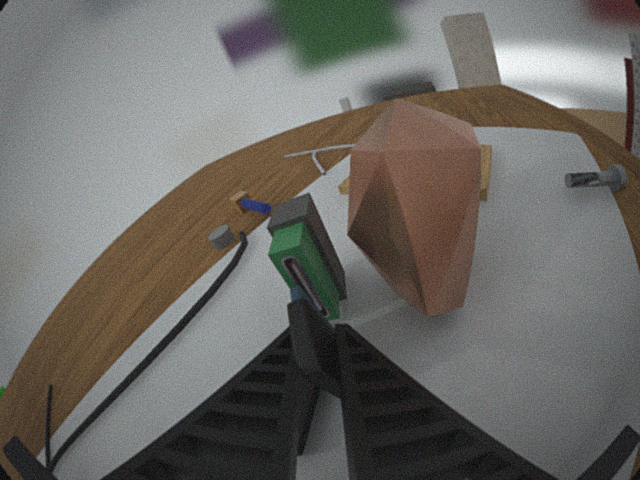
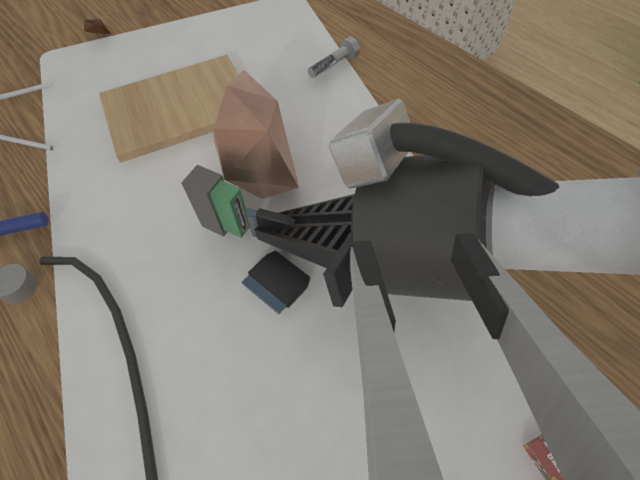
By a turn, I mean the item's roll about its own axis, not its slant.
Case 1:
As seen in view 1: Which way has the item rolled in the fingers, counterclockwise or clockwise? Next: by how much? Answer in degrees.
24° counterclockwise

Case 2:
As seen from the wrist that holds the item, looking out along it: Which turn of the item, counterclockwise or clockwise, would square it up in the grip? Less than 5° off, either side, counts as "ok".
clockwise

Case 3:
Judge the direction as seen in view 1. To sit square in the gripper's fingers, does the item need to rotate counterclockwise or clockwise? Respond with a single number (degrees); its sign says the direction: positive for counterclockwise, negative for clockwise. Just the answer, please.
-24

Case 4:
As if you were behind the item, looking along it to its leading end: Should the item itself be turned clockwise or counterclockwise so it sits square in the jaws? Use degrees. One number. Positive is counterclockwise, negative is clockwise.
-24
